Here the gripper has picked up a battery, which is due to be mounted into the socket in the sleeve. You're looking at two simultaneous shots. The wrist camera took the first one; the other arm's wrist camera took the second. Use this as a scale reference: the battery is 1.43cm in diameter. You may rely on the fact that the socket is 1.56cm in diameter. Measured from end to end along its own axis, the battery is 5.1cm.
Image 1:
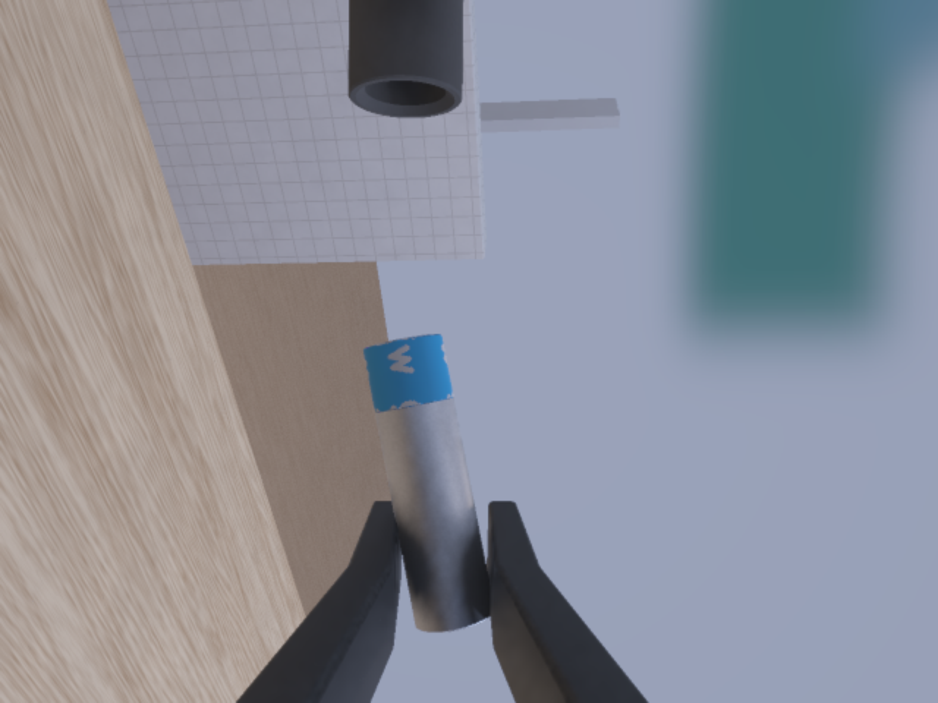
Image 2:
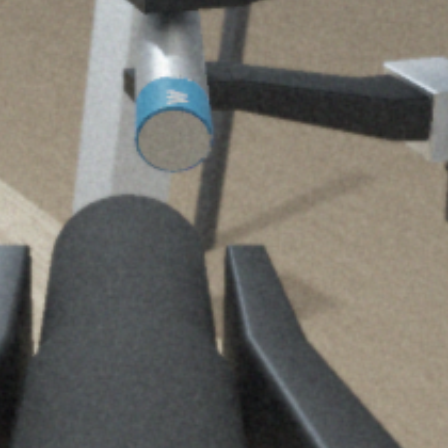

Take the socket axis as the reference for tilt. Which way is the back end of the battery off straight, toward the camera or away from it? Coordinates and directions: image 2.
Toward the camera, by 11°.
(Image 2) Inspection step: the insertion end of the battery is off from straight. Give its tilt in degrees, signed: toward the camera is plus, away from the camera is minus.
-11°
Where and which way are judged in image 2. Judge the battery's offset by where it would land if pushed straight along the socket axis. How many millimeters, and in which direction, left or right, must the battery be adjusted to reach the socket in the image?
8.4 mm, left
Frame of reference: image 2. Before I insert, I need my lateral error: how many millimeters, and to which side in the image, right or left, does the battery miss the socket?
8.4 mm, right
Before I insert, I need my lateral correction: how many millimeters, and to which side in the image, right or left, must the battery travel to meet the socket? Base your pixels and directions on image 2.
8.4 mm, left
